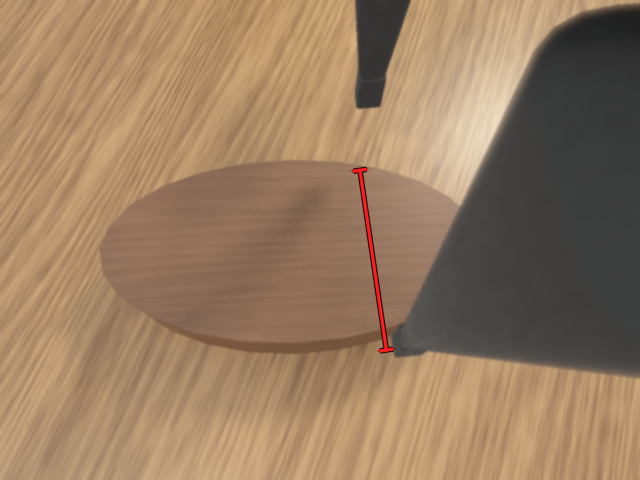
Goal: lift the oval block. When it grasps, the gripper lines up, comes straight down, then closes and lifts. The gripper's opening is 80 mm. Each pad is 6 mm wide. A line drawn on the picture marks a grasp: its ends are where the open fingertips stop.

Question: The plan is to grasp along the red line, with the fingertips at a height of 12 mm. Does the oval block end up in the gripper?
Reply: Yes
